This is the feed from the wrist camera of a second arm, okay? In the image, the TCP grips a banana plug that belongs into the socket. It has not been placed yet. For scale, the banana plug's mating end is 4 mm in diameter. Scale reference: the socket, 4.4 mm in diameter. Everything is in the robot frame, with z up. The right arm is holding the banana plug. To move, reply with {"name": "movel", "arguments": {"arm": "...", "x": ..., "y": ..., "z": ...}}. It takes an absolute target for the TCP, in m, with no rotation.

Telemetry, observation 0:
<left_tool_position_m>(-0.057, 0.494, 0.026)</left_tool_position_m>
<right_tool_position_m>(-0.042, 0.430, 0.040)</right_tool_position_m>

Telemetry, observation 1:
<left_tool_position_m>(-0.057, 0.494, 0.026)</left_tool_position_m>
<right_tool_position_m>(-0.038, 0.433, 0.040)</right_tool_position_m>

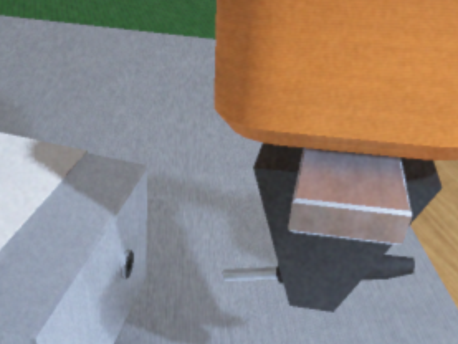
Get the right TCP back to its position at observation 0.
{"name": "movel", "arguments": {"arm": "right", "x": -0.042, "y": 0.430, "z": 0.040}}

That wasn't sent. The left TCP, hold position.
{"name": "movel", "arguments": {"arm": "left", "x": -0.057, "y": 0.494, "z": 0.026}}
